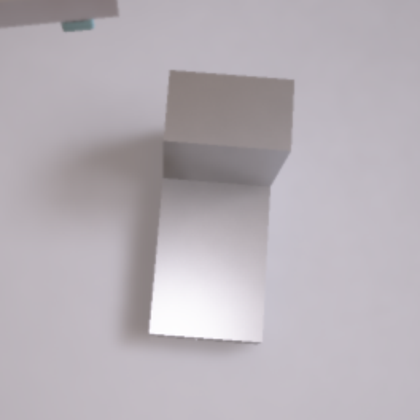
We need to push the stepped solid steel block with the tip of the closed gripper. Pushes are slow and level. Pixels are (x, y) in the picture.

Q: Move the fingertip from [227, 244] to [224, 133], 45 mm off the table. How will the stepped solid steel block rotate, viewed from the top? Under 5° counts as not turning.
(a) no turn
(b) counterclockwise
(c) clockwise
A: a
